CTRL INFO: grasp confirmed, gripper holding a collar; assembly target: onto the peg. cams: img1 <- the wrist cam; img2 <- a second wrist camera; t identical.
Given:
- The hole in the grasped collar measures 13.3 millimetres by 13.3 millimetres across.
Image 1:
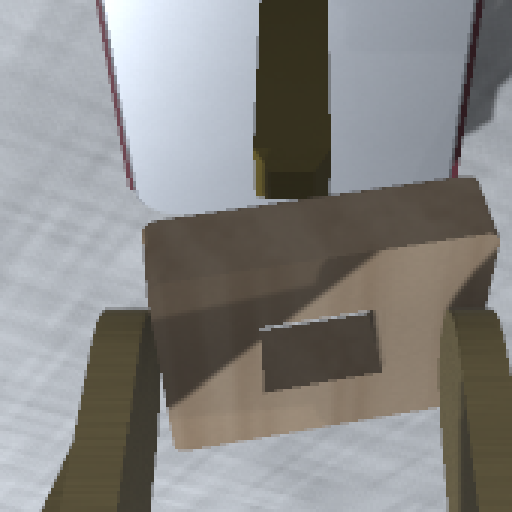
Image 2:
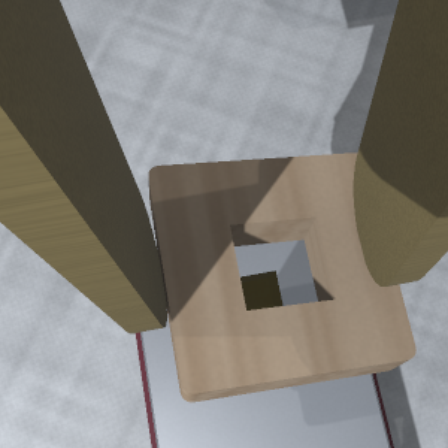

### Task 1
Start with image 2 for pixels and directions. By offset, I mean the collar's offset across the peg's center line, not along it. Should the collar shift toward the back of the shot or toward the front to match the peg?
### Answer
Toward the back
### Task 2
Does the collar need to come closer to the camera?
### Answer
No.
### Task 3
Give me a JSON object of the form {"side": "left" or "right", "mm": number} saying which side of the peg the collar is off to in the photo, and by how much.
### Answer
{"side": "right", "mm": 2.8}
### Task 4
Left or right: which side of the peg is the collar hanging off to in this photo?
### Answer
right
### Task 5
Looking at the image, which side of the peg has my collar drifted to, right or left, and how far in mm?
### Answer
Right, 2.8 mm
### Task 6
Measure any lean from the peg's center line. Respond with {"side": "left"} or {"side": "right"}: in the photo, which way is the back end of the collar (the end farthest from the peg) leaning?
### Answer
{"side": "right"}
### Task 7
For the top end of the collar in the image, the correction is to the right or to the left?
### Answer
left
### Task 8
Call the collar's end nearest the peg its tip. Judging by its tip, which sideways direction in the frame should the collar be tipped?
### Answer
Right
